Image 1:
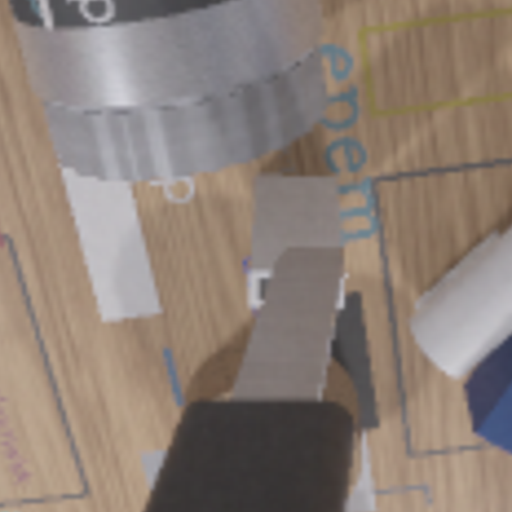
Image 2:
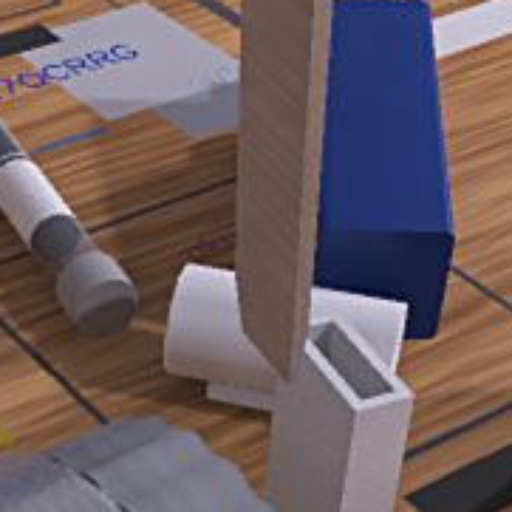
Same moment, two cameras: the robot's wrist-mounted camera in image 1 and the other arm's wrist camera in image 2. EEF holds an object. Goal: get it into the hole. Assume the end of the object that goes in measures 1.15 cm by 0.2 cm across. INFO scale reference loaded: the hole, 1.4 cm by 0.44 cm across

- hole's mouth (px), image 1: (297, 290)
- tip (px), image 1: (313, 250)
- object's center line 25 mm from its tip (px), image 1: (299, 305)
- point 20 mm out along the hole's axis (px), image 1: (298, 349)
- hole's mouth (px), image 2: (346, 359)
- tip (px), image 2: (268, 356)
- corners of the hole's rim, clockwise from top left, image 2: (299, 328), (333, 320), (396, 391), (361, 400)
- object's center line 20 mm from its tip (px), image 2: (274, 220)
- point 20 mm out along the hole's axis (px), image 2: (369, 207)
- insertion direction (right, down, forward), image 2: [-0.01, 0.77, 0.63]
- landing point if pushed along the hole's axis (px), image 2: (267, 363)
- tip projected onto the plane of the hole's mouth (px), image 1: (313, 247)
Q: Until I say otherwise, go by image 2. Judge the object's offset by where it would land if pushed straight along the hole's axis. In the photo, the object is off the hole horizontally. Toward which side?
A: The left side
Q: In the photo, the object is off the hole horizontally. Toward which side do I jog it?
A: The right side
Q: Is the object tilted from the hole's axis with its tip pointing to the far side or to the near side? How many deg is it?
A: 9° to the far side
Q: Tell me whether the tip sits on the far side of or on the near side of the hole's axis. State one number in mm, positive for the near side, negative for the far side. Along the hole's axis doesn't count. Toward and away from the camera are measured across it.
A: 2.6
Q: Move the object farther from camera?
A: Yes
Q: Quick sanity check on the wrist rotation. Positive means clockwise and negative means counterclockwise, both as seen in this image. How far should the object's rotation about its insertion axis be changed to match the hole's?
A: 6°
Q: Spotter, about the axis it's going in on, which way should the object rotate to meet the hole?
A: Clockwise
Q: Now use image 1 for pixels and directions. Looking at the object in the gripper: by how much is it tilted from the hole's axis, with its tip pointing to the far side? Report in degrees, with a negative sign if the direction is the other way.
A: 7
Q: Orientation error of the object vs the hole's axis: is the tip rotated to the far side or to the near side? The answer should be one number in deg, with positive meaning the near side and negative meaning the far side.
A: -7
